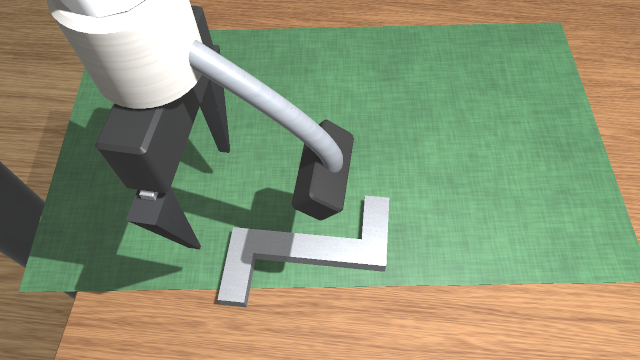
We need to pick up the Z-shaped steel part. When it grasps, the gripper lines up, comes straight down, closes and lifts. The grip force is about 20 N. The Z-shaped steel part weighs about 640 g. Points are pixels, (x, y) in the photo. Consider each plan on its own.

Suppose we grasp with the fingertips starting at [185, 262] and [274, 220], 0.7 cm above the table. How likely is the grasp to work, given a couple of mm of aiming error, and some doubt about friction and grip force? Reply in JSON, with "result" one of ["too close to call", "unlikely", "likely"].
{"result": "unlikely"}

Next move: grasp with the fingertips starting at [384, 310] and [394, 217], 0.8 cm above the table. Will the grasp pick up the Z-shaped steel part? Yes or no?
No

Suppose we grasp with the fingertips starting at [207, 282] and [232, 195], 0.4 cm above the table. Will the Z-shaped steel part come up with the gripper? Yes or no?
No
